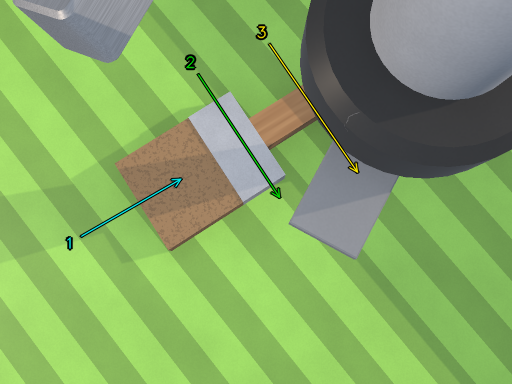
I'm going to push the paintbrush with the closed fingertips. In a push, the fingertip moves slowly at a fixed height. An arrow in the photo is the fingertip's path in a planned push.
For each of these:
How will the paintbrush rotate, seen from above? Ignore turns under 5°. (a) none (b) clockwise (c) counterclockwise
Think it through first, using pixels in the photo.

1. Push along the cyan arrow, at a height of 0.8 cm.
Center of mass: (250, 140)
Path: (81, 236) to (180, 179)
The line of the push goes through the center of mass.
That leaves almost no lever to turn it.
Answer: a
